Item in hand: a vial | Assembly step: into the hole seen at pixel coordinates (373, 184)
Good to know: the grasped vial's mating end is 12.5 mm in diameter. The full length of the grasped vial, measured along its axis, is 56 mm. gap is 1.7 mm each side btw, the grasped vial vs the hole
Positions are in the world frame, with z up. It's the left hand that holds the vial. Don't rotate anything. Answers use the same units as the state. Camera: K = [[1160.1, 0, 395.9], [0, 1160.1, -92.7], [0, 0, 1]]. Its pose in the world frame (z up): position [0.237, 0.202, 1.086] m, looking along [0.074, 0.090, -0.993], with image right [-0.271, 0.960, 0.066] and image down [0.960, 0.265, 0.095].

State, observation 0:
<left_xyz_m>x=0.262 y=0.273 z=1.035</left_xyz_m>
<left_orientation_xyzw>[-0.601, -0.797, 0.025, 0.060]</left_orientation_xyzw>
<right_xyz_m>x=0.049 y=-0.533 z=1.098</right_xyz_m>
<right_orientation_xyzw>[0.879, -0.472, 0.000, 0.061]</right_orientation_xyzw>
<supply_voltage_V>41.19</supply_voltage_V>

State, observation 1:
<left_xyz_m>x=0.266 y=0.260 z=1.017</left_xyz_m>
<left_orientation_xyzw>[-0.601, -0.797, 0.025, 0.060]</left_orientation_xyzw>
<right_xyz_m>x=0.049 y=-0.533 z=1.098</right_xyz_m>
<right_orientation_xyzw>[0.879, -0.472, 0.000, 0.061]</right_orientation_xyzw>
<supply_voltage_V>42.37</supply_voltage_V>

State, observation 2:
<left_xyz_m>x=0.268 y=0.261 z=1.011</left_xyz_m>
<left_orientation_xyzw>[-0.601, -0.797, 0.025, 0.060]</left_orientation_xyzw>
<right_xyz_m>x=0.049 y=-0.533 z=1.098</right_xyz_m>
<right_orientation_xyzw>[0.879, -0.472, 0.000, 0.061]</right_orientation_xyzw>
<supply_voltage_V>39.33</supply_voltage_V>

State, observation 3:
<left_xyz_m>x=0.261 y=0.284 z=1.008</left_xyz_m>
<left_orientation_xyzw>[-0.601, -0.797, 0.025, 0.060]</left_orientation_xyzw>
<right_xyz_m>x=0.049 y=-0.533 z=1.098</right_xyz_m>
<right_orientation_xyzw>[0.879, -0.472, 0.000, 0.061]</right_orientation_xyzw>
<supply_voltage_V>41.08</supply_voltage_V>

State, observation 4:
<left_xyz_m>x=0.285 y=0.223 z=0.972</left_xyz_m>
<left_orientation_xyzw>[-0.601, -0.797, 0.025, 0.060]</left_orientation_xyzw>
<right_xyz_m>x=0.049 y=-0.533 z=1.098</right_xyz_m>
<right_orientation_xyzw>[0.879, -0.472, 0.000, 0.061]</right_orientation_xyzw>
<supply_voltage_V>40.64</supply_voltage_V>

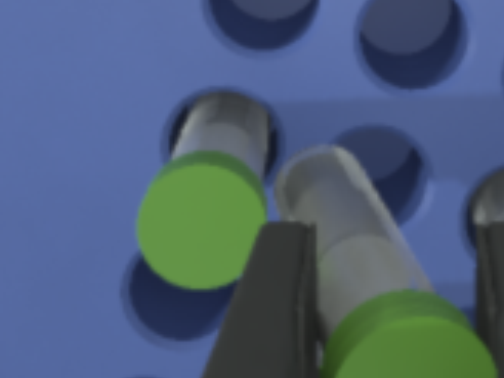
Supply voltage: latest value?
40.64 V
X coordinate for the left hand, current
0.285 m
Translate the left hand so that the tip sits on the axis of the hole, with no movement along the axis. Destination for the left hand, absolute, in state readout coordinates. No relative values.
x=0.287 y=0.232 z=0.972
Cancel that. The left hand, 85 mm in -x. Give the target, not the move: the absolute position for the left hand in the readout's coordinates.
x=0.200 y=0.223 z=0.972
